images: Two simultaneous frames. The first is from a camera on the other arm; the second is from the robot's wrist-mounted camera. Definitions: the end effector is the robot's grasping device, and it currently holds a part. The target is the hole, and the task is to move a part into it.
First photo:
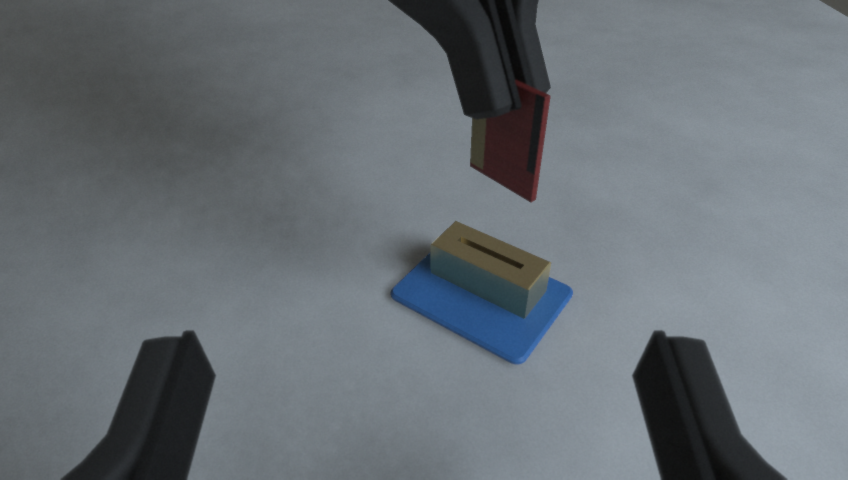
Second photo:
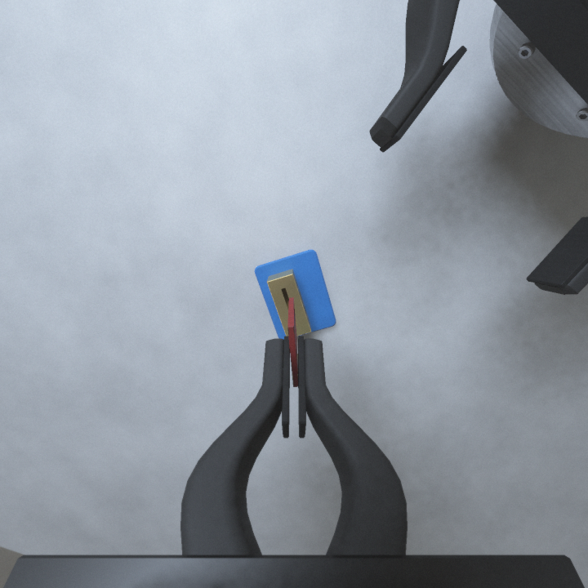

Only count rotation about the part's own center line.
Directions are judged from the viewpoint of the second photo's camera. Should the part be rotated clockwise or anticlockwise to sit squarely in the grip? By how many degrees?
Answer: clockwise, 4.4°
